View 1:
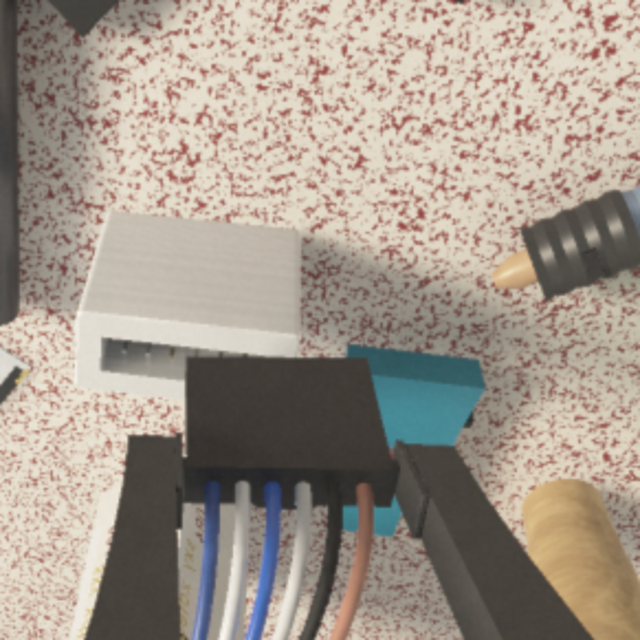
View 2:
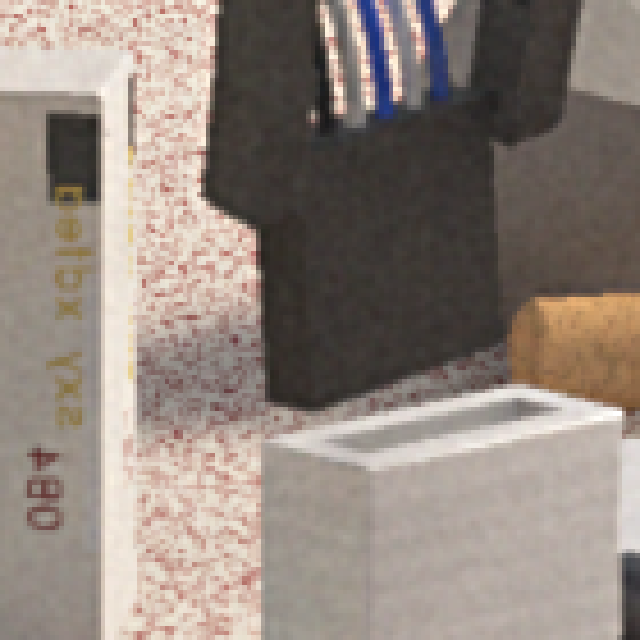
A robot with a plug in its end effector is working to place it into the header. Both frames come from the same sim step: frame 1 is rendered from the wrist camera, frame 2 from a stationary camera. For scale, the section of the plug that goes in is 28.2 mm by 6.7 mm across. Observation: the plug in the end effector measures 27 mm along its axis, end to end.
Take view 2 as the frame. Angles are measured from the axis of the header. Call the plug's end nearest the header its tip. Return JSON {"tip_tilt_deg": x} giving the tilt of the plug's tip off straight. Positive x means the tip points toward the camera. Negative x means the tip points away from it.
{"tip_tilt_deg": -3}
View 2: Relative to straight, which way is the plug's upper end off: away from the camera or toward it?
Its upper end is off toward the camera.
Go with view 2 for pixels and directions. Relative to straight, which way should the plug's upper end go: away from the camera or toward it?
Its upper end should go away from the camera.
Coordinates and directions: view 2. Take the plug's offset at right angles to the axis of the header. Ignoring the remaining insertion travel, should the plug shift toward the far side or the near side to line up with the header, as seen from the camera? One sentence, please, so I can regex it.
It should shift toward the far side.
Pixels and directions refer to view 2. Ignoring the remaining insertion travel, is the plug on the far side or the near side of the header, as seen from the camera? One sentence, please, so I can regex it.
It is on the near side.
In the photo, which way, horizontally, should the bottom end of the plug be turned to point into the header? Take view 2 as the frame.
Left
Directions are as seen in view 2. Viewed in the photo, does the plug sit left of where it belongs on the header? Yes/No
Yes
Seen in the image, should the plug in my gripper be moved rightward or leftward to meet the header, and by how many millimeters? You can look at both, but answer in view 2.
Rightward, 6.0 mm
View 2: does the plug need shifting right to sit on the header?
yes
